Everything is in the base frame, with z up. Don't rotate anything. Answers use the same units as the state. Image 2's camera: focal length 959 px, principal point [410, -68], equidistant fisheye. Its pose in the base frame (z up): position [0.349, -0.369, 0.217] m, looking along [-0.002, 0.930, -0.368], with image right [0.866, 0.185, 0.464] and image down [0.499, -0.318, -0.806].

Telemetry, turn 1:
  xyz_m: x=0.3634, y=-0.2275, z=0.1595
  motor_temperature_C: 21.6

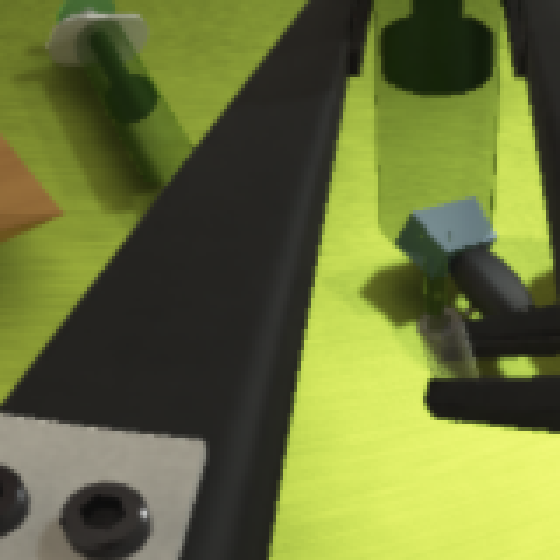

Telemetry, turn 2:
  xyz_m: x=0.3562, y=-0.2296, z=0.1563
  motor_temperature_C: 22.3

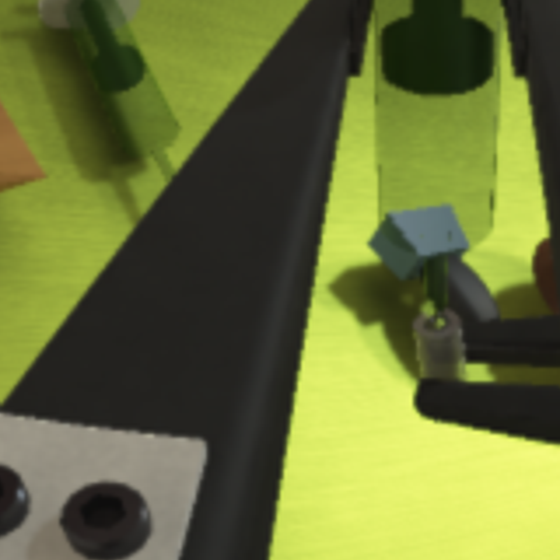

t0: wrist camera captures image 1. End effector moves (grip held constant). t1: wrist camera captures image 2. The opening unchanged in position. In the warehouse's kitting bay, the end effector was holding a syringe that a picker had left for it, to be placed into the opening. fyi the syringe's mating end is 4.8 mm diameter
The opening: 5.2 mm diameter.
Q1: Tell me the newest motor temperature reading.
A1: 22.3 C

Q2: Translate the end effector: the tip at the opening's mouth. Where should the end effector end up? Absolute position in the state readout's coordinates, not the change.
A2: x=0.3580, y=-0.2296, z=0.1537
